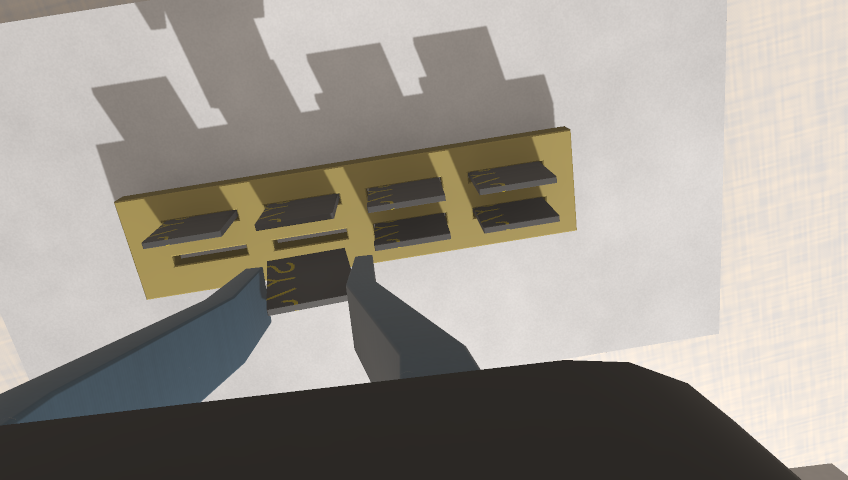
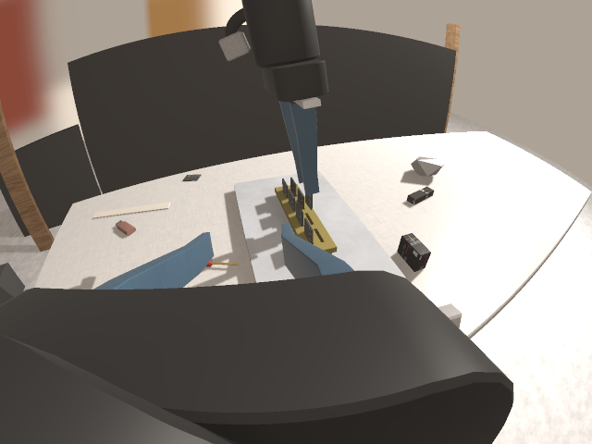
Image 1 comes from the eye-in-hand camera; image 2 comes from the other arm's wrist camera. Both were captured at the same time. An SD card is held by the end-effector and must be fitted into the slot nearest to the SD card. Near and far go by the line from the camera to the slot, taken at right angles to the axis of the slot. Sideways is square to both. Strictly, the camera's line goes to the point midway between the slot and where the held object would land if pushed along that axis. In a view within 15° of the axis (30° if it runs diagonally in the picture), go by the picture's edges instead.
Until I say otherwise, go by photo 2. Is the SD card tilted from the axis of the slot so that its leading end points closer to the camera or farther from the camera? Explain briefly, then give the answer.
If it were straight, the SD card would be seen about 57° from end-on
It's seen about 67° from end-on
Its back end leans 67 - 57 = 10° farther from the camera, so its leading end points closer to the camera
Final answer: Closer

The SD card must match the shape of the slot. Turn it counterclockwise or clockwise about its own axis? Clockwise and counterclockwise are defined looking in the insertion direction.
Counterclockwise
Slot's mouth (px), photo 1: [310, 239]
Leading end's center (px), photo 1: [306, 257]
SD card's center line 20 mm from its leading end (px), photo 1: [310, 284]
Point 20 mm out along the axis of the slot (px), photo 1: [302, 260]
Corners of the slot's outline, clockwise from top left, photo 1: [272, 240], [346, 228], [348, 238], [274, 250]
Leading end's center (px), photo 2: [308, 205]
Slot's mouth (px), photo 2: [309, 218]
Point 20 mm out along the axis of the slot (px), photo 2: [309, 205]
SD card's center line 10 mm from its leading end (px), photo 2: [308, 198]
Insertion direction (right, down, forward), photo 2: [0.01, 0.81, 0.59]
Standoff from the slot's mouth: 18.4 mm
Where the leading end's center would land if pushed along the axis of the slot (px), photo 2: [308, 218]
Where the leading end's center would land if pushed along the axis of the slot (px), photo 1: [313, 237]

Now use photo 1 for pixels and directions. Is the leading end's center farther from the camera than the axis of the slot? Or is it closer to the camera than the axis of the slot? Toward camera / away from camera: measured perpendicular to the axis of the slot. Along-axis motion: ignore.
Closer
